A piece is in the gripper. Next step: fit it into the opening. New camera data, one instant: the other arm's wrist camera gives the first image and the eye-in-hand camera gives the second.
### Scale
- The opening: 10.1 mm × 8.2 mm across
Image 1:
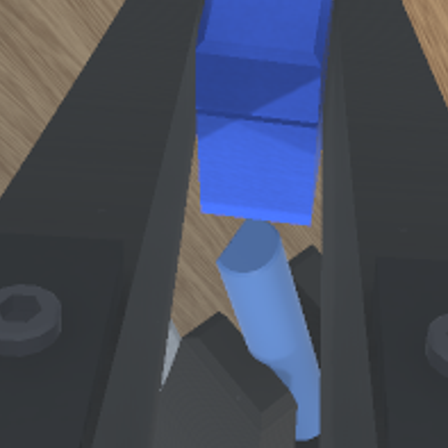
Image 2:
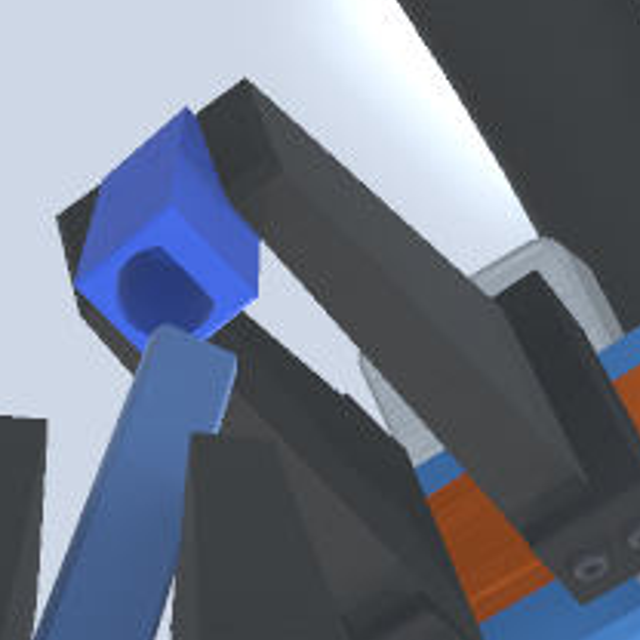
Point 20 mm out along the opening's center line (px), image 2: (150, 384)
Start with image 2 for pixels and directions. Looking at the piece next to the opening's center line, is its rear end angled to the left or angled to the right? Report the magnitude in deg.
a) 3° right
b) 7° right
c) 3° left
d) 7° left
d
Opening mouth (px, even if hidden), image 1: (263, 175)
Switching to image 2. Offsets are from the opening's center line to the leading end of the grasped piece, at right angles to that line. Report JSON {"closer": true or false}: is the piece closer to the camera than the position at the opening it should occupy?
{"closer": false}
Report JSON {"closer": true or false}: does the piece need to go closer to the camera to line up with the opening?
{"closer": true}
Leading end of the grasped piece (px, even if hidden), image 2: (192, 356)
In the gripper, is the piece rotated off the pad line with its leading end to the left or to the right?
Right
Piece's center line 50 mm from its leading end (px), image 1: (302, 414)
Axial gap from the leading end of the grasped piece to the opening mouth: 11.7 mm
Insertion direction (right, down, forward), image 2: [0.02, -0.52, 0.86]
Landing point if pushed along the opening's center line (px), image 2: (198, 305)
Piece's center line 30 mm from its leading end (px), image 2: (123, 555)
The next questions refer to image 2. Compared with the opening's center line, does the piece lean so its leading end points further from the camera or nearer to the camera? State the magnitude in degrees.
Nearer, 8°
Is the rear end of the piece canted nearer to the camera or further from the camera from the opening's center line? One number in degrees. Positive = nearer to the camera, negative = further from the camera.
-8
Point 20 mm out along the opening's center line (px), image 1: (262, 258)
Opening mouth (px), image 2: (165, 293)
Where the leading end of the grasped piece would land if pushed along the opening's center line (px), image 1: (246, 195)
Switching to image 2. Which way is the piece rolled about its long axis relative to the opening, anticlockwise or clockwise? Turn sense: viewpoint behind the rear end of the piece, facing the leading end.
Anticlockwise
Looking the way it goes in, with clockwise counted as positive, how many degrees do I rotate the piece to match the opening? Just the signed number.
+24
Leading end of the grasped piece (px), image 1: (246, 245)
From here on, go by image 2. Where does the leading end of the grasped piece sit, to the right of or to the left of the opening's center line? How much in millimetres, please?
Right, 3.4 mm
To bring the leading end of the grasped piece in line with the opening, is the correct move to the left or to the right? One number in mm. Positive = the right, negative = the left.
-3.4
